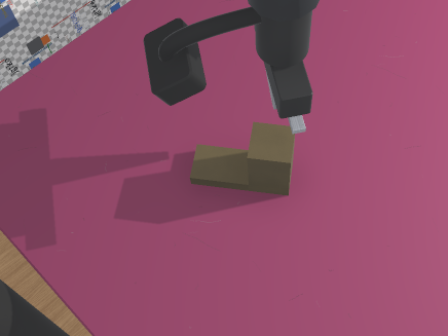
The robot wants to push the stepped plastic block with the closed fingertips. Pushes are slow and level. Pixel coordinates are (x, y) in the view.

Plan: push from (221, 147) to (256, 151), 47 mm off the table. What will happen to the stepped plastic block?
It slides along with almost no turn.

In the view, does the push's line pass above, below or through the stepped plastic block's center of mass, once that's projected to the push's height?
Through it

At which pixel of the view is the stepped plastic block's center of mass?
(260, 161)

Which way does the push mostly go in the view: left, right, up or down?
right
